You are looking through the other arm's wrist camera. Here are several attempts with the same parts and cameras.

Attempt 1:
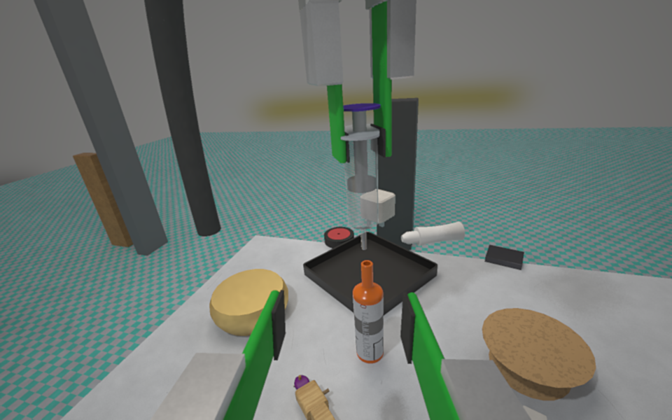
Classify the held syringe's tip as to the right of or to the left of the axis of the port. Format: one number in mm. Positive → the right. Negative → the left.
-1.6
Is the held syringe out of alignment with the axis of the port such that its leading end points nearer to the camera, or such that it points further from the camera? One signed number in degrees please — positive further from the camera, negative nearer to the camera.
0
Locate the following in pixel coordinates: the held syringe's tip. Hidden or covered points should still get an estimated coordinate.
(364, 248)
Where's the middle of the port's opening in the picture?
(366, 263)

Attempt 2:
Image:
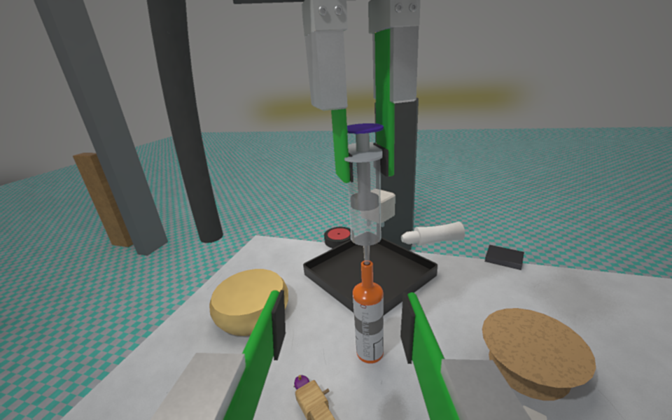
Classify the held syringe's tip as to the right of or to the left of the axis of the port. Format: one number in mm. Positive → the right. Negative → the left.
0.0
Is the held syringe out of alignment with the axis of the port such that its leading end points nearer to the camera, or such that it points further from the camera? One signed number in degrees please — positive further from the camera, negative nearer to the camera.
0
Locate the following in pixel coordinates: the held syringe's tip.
(366, 263)
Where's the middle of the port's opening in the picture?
(366, 263)

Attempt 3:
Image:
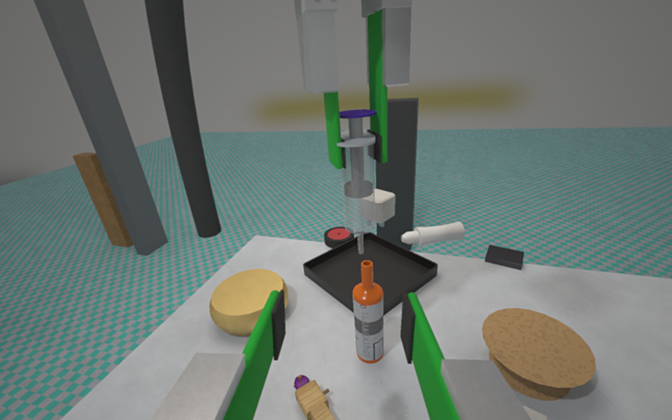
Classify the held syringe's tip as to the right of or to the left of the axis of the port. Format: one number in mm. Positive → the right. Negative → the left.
-4.1
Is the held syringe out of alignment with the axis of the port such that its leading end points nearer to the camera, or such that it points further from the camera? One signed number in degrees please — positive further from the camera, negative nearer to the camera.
0
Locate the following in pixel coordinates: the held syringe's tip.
(361, 252)
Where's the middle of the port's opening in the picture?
(366, 263)

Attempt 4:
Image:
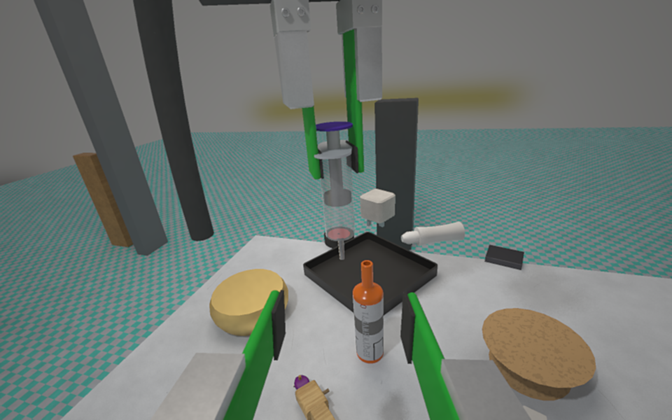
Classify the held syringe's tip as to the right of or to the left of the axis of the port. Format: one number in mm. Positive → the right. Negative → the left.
-19.2
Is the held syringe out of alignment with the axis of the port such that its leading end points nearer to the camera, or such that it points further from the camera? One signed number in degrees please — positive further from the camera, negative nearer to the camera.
0
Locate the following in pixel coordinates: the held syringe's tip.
(342, 258)
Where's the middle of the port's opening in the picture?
(366, 263)
